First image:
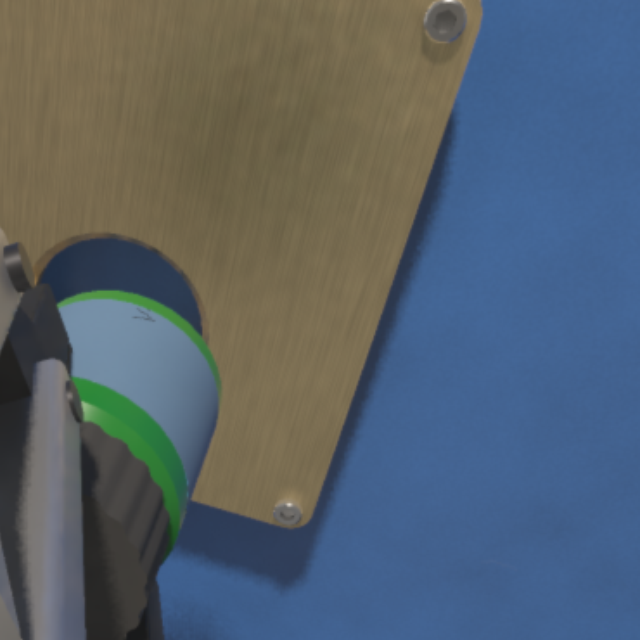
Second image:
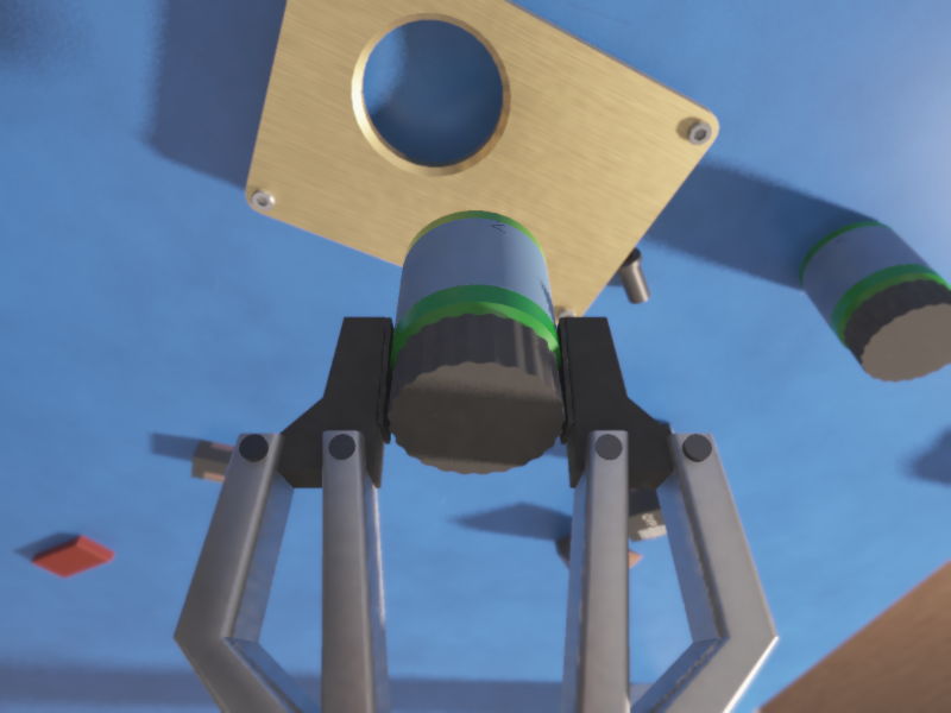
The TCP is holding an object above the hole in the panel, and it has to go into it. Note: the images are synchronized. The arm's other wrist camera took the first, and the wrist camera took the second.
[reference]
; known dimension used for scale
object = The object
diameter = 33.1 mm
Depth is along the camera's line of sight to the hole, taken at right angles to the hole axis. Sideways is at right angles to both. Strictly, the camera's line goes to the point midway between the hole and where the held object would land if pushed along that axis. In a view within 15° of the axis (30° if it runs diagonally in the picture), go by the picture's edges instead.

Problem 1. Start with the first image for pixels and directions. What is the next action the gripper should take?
Shift the object 6.9 mm left and 23.3 mm away from the camera. Then slide it straight in.
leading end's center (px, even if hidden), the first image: (123, 380)
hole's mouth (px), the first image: (112, 327)
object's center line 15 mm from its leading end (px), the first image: (96, 430)
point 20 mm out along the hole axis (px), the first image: (82, 373)
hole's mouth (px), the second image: (431, 102)
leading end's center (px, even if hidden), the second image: (474, 268)
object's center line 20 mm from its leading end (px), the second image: (475, 325)
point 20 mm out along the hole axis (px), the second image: (427, 131)
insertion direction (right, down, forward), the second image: [0.00, -0.67, 0.74]
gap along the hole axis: 47.6 mm
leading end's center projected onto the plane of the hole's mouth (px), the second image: (474, 177)
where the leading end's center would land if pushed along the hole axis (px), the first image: (192, 261)
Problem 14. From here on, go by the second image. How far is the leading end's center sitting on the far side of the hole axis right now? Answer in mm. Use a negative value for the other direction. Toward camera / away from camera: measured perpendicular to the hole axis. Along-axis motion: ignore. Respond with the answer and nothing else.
20.4
